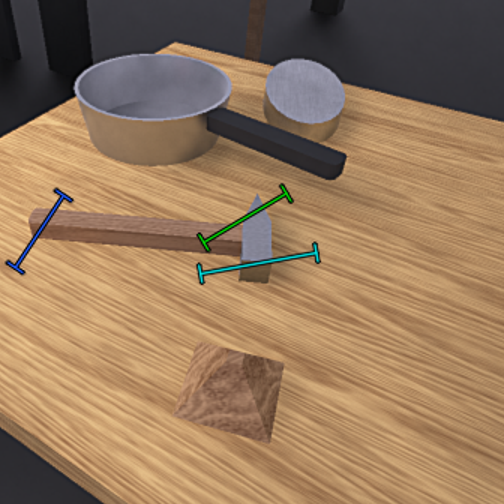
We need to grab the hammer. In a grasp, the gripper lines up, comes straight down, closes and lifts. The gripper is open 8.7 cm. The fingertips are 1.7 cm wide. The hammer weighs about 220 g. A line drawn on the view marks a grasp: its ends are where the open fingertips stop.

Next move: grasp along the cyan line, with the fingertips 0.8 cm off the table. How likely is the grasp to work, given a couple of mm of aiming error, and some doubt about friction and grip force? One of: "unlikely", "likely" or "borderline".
likely
